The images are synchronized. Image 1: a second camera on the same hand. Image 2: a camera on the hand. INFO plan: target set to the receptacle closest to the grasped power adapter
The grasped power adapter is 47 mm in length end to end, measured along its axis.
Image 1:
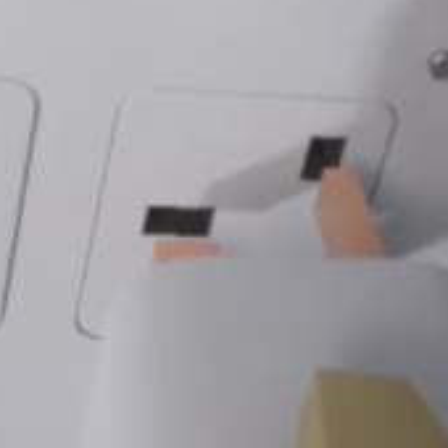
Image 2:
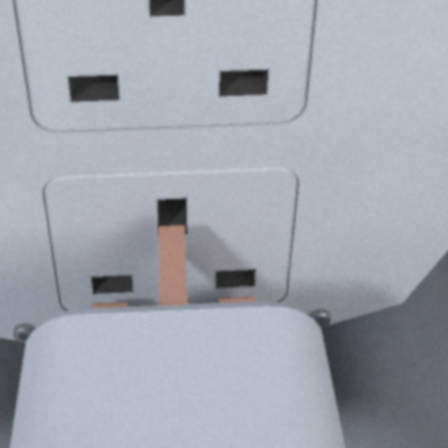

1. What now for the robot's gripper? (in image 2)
It's lined up and straight, so guide it straight in.
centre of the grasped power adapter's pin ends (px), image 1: [241, 250]
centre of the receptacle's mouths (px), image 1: [234, 222]
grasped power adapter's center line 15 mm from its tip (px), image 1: [261, 354]
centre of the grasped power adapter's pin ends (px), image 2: [172, 270]
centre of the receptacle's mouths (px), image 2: [173, 246]
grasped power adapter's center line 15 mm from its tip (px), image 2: [175, 357]
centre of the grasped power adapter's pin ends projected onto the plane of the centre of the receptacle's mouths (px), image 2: [172, 247]
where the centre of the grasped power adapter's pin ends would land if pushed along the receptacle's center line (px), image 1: [236, 224]
